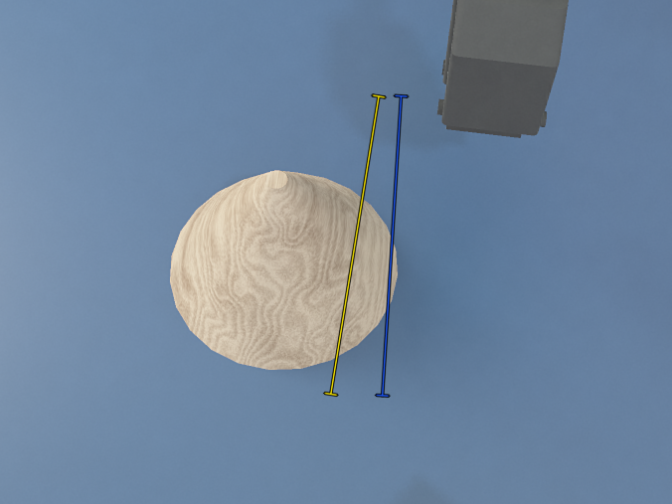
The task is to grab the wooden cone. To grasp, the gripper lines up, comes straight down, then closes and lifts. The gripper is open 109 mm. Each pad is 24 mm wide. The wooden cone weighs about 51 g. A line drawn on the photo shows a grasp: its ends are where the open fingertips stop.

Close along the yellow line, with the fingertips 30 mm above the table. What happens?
It slips out as the fingers close.
